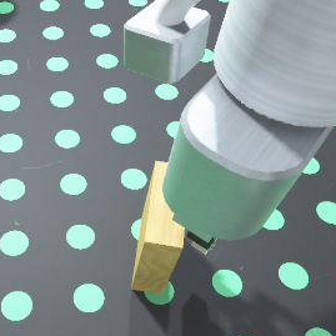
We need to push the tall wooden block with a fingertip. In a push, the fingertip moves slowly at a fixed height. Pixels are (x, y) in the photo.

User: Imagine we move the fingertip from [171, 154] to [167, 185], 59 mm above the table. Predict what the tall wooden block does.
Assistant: It slides along with almost no turn.
